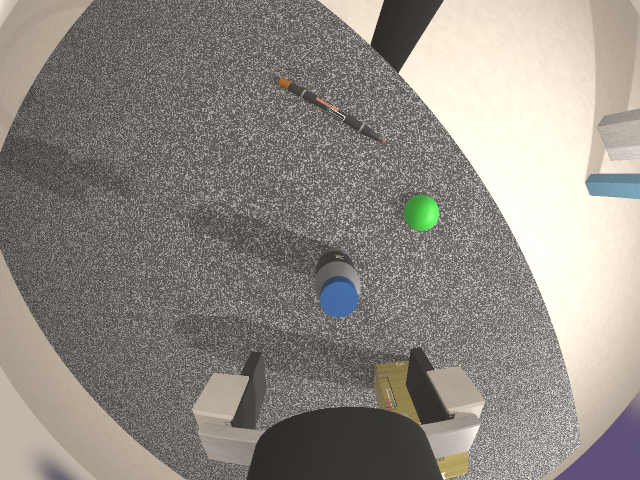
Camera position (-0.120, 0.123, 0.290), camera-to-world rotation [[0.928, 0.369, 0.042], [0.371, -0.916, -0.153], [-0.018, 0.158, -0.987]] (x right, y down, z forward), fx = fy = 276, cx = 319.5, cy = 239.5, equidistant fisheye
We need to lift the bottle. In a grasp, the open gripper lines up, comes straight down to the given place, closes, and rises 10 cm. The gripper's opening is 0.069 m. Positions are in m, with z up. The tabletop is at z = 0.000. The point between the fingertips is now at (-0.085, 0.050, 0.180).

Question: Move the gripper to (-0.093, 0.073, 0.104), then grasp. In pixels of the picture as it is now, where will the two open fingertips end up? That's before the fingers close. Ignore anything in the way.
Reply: (285, 277) and (383, 275)

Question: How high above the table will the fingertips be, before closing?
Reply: 0.104 m

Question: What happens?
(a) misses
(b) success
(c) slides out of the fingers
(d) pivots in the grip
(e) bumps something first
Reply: a

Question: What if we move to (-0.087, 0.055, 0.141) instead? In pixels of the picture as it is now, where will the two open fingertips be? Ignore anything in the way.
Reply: (277, 324) and (391, 322)

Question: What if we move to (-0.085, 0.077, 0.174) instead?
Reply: (283, 321) and (429, 316)

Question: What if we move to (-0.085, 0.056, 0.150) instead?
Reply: (277, 333) and (398, 330)
